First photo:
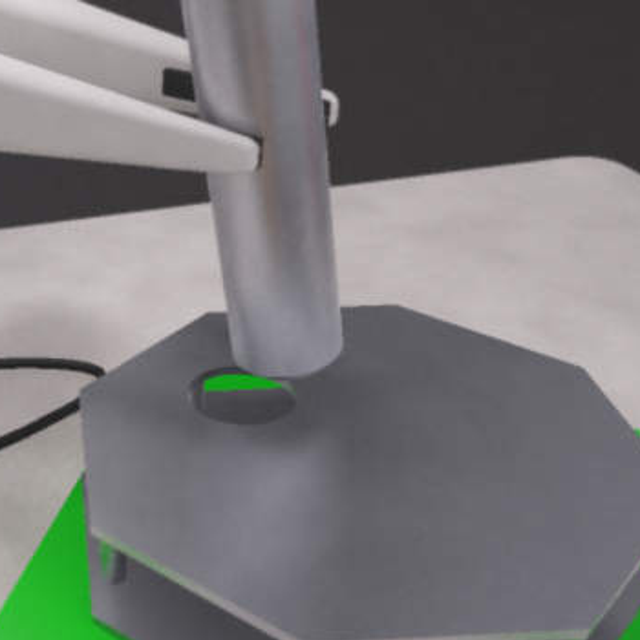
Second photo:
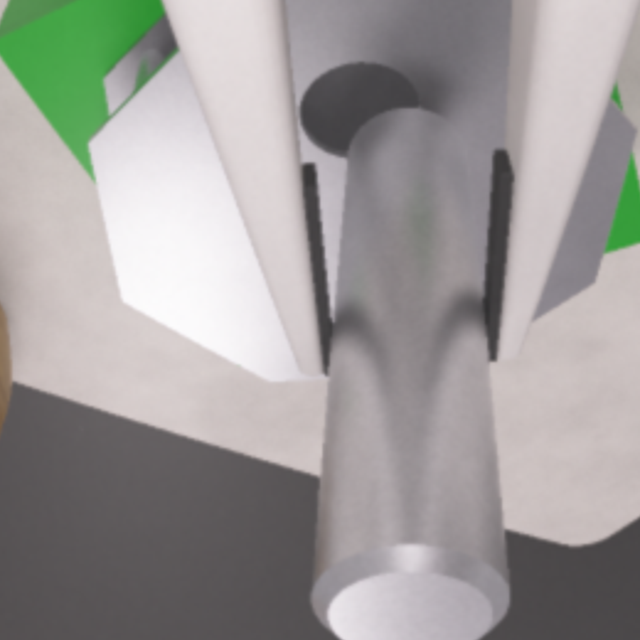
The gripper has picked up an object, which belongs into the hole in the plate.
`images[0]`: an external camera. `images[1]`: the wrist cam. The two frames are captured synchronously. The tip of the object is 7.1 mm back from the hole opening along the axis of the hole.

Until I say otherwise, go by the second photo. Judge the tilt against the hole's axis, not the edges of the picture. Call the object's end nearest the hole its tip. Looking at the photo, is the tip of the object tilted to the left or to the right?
To the right.
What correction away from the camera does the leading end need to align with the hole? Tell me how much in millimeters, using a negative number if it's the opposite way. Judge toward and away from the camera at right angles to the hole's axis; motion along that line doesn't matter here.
-6
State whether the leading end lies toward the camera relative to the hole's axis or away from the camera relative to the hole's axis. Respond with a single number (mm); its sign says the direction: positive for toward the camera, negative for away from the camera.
-6
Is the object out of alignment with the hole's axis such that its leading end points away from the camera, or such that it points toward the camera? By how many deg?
9° away
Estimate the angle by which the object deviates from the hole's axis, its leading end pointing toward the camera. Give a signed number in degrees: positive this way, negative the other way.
-9
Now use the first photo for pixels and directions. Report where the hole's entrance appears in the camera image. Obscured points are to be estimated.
[242, 394]
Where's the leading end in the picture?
[288, 356]
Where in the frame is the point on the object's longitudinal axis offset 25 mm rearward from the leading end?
[275, 245]
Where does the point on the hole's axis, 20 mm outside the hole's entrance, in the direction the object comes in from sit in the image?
[248, 308]
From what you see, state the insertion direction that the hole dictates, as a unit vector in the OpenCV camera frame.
[0.02, 0.82, 0.57]
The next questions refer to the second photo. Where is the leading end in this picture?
[407, 155]
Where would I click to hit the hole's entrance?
[359, 112]
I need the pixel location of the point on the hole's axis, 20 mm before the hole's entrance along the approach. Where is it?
[367, 181]
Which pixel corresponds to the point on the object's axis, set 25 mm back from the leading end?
[408, 232]
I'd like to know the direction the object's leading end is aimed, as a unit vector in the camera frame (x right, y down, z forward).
[0.00, -0.67, 0.75]
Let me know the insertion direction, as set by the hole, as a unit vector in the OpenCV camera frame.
[-0.10, -0.77, 0.63]
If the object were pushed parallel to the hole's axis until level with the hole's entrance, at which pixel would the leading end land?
[404, 132]
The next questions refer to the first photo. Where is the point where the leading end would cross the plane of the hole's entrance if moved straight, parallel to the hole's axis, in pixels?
[285, 385]
